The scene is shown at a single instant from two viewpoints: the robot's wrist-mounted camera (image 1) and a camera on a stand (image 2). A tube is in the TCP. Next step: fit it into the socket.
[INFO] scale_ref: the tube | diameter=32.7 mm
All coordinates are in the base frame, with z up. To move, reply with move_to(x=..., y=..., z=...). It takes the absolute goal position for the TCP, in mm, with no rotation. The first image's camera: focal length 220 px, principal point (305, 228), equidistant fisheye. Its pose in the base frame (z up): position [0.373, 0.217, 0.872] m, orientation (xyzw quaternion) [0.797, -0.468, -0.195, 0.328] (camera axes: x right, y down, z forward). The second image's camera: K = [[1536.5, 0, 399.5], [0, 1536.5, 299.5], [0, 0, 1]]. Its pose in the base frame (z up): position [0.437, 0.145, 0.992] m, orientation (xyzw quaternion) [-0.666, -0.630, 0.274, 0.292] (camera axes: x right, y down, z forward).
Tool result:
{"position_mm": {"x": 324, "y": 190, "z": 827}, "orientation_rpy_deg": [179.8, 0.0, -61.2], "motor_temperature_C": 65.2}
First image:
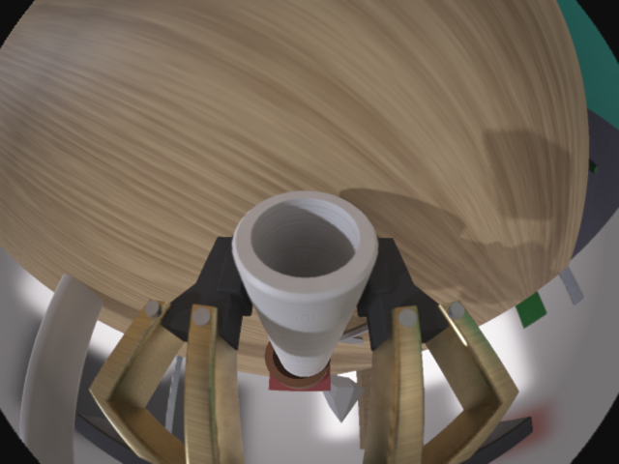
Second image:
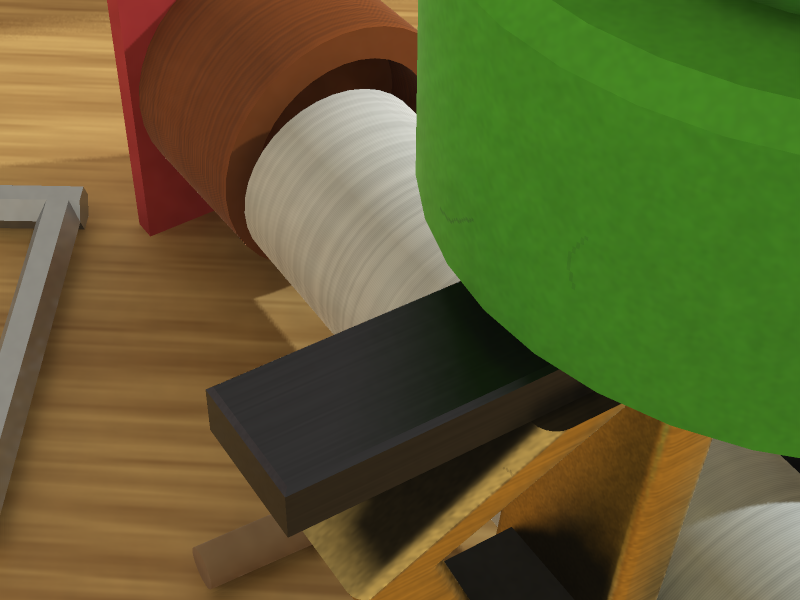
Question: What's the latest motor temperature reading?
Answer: 65.2 C
